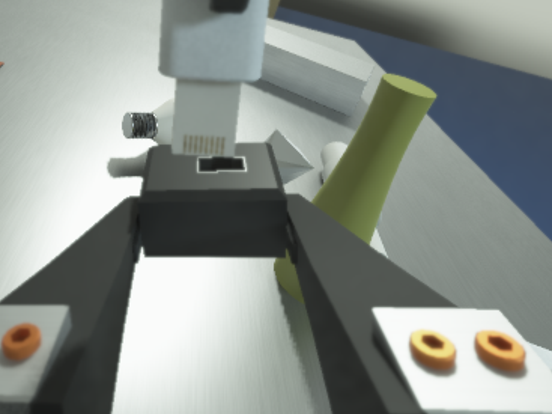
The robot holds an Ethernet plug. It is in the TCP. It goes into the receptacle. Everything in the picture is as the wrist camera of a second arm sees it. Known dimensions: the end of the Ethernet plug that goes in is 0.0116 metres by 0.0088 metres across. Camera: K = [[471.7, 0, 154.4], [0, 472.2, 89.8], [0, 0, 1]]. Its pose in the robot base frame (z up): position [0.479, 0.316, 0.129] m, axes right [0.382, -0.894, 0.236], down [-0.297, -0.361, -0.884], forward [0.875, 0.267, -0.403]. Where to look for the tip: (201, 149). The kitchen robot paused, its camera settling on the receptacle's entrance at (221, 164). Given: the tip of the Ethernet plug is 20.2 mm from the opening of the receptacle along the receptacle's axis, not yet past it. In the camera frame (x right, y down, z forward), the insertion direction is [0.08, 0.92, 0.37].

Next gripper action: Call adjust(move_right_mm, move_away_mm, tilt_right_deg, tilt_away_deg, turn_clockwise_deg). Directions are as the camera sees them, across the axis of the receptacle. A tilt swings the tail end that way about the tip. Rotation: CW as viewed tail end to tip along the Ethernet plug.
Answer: adjust(4.2, 27.9, -7, -8, 3)

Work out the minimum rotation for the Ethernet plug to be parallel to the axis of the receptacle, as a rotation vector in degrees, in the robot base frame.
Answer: [-4, -9, 3]

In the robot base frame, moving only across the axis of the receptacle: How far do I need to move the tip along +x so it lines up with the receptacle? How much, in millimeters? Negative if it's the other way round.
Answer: +27.9

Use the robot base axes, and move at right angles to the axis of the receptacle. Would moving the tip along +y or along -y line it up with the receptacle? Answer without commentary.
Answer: +y

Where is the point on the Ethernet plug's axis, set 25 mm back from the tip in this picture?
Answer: (212, 19)

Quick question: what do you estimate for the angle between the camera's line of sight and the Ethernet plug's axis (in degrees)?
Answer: 69 deg

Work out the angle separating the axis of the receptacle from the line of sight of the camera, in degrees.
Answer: 59 deg

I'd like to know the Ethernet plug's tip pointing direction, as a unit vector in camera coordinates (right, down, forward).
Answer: [-0.05, 0.97, 0.25]

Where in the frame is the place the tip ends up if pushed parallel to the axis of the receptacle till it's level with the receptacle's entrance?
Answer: (205, 234)

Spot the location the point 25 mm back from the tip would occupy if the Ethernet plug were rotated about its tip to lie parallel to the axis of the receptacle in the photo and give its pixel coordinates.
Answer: (195, 23)
